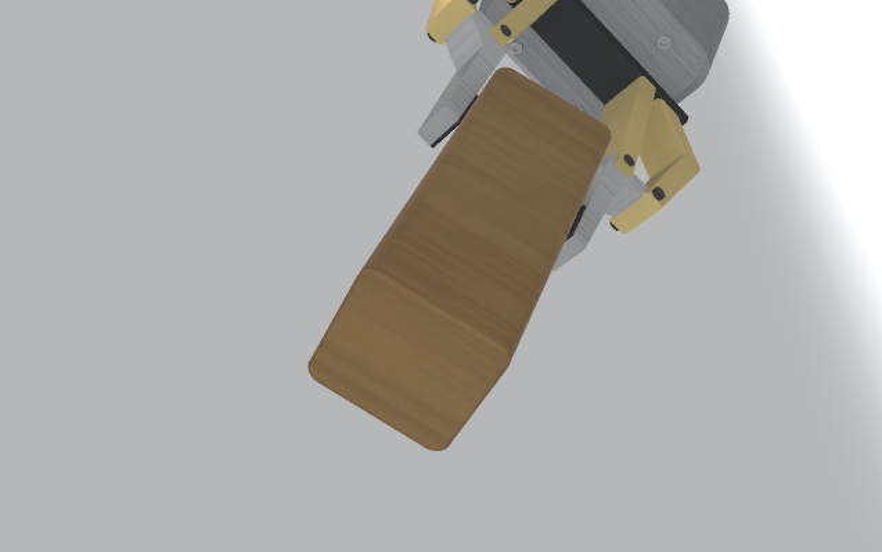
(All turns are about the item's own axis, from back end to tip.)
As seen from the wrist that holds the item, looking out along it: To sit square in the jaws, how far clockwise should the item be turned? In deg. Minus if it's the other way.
-16

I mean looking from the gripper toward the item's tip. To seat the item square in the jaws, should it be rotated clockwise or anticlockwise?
anticlockwise

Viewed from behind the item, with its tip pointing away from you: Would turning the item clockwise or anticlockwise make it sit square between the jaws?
anticlockwise
